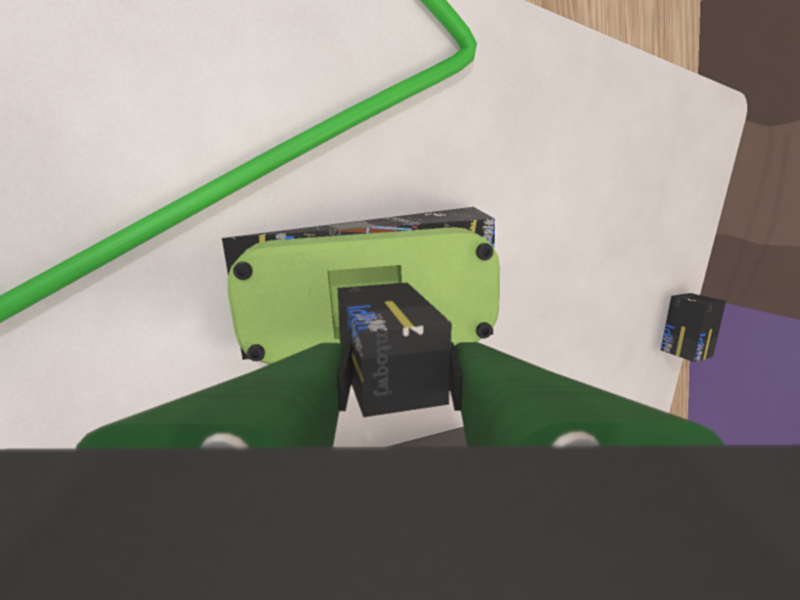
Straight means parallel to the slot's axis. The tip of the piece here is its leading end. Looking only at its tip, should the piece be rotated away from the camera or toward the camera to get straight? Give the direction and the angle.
Away from the camera, 1.5°

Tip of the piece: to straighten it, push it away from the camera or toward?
Away

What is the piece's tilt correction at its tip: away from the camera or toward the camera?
The tip needs 1.5° away from the camera.

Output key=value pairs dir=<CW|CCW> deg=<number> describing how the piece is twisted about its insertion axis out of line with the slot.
dir=CW deg=2.7

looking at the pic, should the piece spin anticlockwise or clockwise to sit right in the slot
anticlockwise

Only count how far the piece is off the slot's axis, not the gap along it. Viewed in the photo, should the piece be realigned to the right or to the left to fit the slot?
Left

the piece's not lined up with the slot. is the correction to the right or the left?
to the left

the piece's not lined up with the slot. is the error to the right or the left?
to the right

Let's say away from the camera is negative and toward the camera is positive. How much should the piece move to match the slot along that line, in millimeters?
+2 mm

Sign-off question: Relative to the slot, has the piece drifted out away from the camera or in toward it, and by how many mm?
Out away from the camera, 2 mm

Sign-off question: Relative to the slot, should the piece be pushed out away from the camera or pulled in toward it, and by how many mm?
In toward the camera, 2 mm

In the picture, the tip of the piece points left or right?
left

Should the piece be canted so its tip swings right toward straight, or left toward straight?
Right

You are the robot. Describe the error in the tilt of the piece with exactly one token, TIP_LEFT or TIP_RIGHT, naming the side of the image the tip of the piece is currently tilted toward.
TIP_LEFT
